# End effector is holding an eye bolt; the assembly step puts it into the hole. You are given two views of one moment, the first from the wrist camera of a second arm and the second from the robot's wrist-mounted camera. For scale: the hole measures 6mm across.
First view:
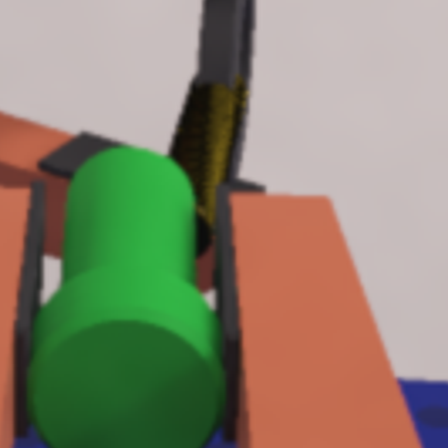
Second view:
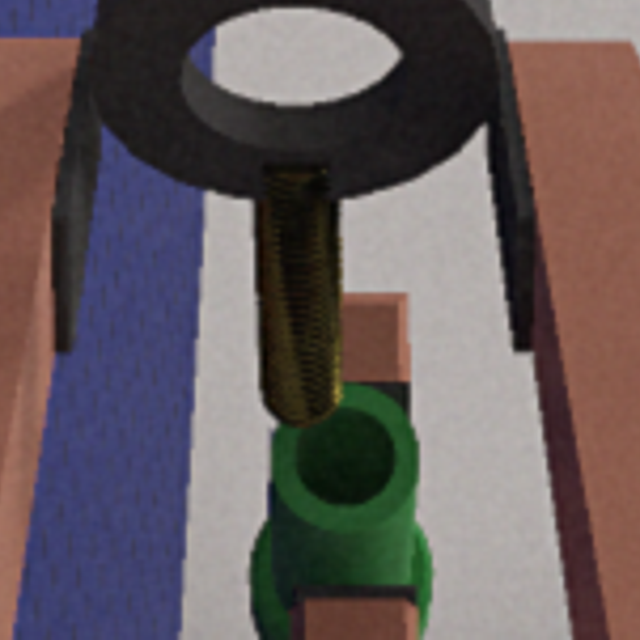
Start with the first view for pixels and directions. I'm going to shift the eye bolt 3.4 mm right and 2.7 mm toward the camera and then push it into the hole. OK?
Not yet. That move goes the wrong way. Swing the eye bolt's rear end 8° left, pivoting on its tip. Shift the eye bolt 3.4 mm left and 2.7 mm toward the camera. Then guide it straight in.
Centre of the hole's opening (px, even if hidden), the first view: (130, 204)
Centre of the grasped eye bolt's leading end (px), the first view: (179, 233)
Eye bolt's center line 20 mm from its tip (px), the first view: (211, 114)
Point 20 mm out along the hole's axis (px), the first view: (132, 83)
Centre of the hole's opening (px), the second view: (345, 456)
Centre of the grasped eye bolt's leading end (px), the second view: (300, 392)
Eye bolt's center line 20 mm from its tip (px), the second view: (296, 190)
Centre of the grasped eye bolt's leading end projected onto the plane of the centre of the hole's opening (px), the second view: (300, 398)
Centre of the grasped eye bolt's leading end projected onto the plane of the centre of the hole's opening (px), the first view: (179, 239)

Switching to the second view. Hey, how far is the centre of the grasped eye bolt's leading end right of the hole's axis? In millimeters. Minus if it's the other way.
-2.7

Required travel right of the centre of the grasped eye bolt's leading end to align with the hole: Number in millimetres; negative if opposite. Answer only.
2.7
